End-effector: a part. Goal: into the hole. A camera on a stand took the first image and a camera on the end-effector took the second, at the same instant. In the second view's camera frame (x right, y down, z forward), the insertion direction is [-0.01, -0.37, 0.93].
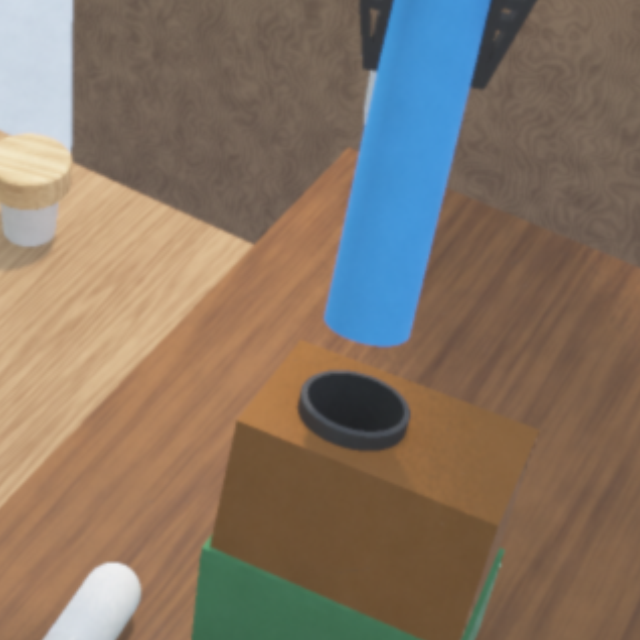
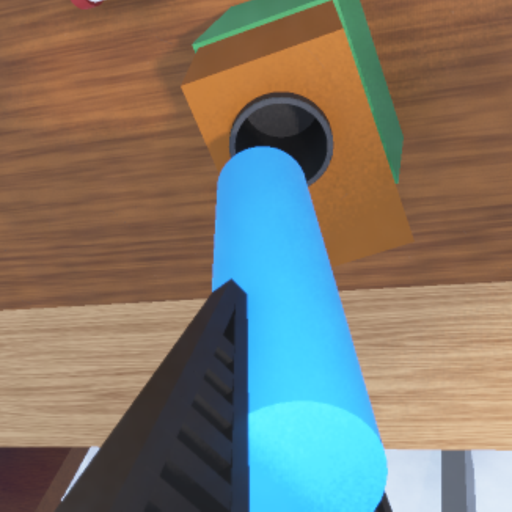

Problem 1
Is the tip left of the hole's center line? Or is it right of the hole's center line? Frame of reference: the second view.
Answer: Left
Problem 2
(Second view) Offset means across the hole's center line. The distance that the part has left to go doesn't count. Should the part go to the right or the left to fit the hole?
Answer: It should go to the right.
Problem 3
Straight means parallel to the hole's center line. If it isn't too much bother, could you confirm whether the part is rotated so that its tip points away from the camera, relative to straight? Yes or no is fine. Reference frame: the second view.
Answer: Yes
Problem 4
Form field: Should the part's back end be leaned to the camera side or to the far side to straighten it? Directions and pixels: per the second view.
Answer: The back end should be leaned 4° to the far side.
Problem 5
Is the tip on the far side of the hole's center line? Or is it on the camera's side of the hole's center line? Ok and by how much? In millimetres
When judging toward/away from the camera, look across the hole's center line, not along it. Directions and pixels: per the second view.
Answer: Far side, 0.6 mm
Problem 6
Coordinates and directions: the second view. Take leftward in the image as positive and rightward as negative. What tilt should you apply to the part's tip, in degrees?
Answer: -4°
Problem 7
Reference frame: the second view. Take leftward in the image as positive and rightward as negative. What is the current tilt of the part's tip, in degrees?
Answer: 4°
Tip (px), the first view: x=366, y=325
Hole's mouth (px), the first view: x=355, y=401
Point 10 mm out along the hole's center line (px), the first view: x=362, y=377
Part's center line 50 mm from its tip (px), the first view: x=398, y=184
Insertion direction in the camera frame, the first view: [-0.15, 0.87, 0.48]
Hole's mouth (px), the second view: x=281, y=147
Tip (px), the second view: x=261, y=188
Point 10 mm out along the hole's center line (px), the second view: x=281, y=158
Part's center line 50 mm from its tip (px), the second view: x=270, y=264
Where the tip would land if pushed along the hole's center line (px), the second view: x=264, y=148
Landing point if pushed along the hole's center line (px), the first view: x=345, y=408
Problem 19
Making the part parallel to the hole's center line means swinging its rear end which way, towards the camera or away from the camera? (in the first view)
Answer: Towards
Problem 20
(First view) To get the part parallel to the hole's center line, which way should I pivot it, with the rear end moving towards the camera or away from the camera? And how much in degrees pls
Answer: Towards, 6 degrees
